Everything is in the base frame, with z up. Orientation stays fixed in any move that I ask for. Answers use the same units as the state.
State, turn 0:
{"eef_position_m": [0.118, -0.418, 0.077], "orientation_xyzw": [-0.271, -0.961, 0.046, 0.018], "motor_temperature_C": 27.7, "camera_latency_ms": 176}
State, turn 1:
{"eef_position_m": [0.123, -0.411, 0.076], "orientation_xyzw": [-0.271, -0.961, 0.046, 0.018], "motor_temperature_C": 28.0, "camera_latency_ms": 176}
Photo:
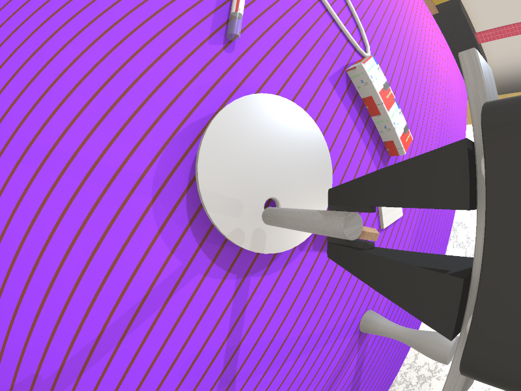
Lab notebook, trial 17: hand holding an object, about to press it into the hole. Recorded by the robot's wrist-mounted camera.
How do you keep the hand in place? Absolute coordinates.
[0.123, -0.411, 0.076]

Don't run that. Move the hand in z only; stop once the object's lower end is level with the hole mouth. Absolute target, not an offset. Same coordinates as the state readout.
[0.123, -0.411, 0.066]

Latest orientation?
[-0.271, -0.961, 0.046, 0.018]

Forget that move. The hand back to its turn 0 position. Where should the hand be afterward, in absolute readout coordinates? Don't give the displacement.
[0.118, -0.418, 0.077]
